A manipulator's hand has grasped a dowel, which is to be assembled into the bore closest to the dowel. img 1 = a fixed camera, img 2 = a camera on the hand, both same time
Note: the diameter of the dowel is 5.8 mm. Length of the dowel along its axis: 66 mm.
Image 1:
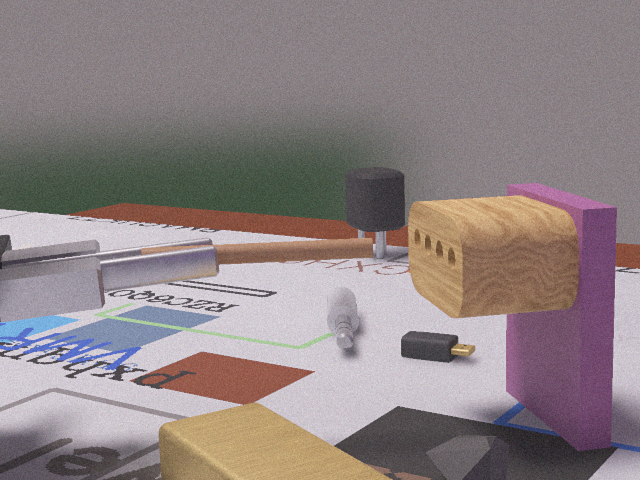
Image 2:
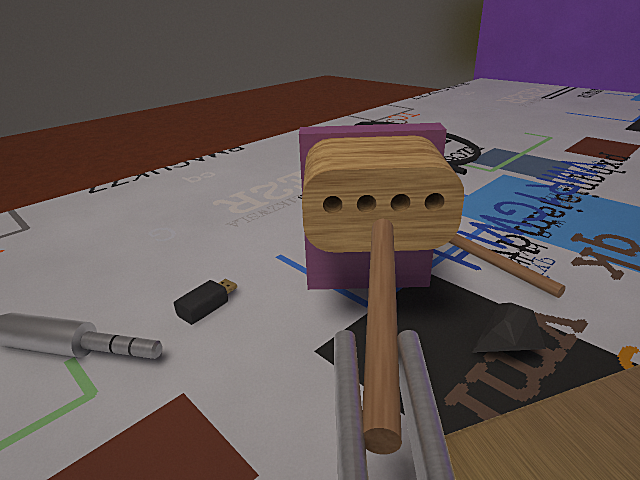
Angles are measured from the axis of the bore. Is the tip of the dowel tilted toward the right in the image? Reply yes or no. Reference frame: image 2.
yes

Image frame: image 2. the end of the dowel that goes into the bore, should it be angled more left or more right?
left

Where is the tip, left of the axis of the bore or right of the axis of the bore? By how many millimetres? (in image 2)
right, 2.9 mm

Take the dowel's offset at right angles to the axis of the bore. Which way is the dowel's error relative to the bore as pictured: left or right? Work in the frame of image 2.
Right

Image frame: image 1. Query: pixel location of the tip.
[371, 247]

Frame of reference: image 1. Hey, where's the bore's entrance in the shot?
[428, 244]

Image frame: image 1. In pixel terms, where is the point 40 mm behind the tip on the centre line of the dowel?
[234, 253]

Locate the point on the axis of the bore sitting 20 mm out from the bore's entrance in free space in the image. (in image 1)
[362, 249]

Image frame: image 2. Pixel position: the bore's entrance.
[366, 204]

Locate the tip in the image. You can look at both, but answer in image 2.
[382, 228]

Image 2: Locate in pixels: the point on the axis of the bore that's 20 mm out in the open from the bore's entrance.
[373, 234]

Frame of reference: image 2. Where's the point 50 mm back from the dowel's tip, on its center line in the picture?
[381, 360]

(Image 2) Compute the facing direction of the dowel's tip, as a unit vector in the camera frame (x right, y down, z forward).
[0.13, -0.49, 0.86]

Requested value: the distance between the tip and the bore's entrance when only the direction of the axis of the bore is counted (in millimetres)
18.0 mm

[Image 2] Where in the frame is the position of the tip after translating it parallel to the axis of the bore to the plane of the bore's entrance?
[375, 201]

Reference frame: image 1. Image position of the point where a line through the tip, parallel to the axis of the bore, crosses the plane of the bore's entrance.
[430, 243]
